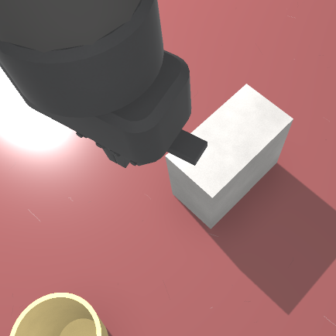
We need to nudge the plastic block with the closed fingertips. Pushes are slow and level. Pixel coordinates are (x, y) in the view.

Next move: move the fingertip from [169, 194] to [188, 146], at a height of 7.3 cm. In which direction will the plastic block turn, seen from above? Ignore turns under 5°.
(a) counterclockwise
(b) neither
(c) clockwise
c
